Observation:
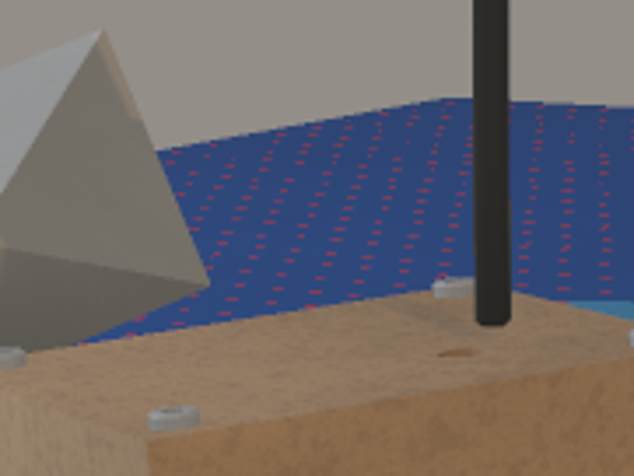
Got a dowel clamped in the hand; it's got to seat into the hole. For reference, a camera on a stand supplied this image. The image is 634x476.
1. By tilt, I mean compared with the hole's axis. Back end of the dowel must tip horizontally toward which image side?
Left
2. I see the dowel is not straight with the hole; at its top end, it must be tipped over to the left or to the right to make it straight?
It must be tipped to the left.
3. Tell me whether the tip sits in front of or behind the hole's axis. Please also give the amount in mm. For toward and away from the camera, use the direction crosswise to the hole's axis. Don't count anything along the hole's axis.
Unclear from this view: probably between 2 mm behind and 12 mm behind. A closer look or another angle would help.
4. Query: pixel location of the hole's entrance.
(463, 352)
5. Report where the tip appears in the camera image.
(492, 325)
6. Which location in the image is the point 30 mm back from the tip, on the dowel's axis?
(491, 65)
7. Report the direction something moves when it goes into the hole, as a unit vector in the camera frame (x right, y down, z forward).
[0.05, 0.99, 0.14]
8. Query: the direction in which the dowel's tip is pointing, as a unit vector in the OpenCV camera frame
[-0.02, 0.98, 0.17]
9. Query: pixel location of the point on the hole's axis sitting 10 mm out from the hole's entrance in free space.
(457, 265)
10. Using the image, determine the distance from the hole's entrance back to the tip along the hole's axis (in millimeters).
2 mm
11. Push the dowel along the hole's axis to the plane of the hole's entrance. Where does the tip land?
(494, 342)
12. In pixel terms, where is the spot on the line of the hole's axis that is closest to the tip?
(462, 335)
